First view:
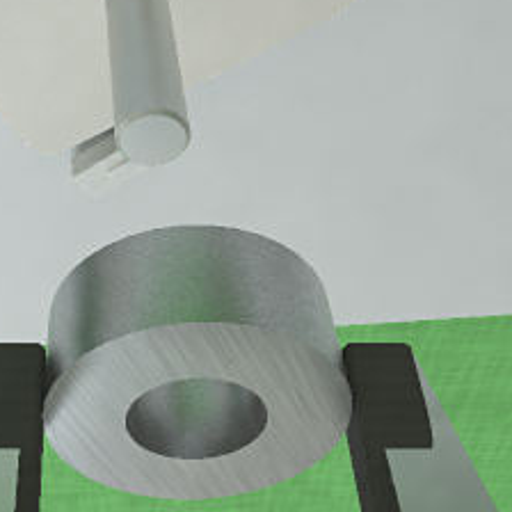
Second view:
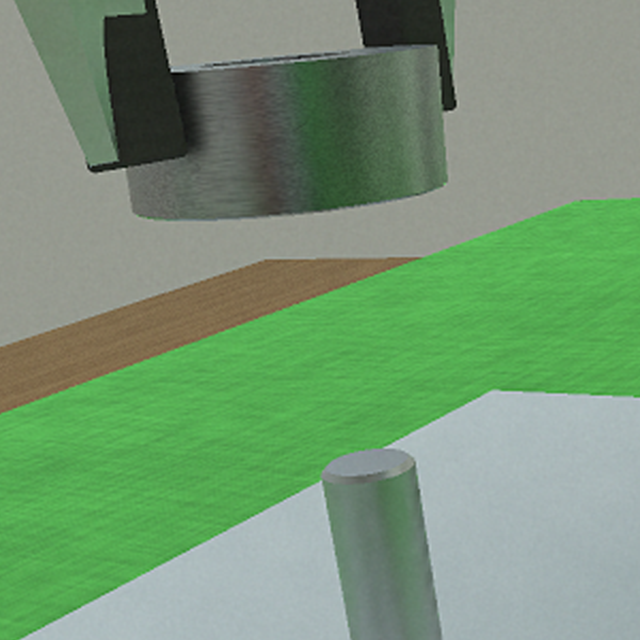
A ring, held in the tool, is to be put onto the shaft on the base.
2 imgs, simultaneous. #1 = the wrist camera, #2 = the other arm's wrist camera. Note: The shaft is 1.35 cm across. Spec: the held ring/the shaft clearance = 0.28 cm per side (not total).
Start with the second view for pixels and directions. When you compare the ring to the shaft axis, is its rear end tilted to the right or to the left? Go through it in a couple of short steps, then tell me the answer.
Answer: Leading end at (290, 195)
10 mm back along its center line: (281, 116)
If it were straight, that would be at (277, 116)
The difference has a component of 4.6 px to the right
At about 7.8 px/mm, that's 4.6 / 7.8 = 0.6 mm
Its rear end leans asin(0.6 / 10) = 3° that way, so its leading end points to the left
Final answer: Right
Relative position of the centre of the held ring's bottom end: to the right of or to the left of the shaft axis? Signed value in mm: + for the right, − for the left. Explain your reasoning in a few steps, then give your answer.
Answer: Leading end at (290, 195), shaft at (367, 461)
Gap along the axis ≈ 37.4 mm
Pushed straight on, it lands at (338, 464)
Its miss has a component of 29.0 px to the left
Scale that way ≈ 7.12 px/mm
Offset = 29.0 / 7.12 = 4.1 mm
Final answer: -4.1
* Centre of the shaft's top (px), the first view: (153, 140)
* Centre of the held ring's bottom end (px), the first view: (187, 323)
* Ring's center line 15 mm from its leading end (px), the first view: (195, 409)
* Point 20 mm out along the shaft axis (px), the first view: (163, 222)
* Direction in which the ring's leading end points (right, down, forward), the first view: [0.00, -0.67, 0.74]
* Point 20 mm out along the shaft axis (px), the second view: (343, 322)
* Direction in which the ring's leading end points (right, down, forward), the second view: [0.08, 0.93, 0.37]
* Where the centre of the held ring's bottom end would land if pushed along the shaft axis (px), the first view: (165, 155)
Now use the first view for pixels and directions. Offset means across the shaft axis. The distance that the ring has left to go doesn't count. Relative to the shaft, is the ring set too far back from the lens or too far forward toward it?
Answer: Too far back from the lens, 3.8 mm.
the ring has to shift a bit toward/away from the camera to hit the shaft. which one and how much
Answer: toward, 3.8 mm
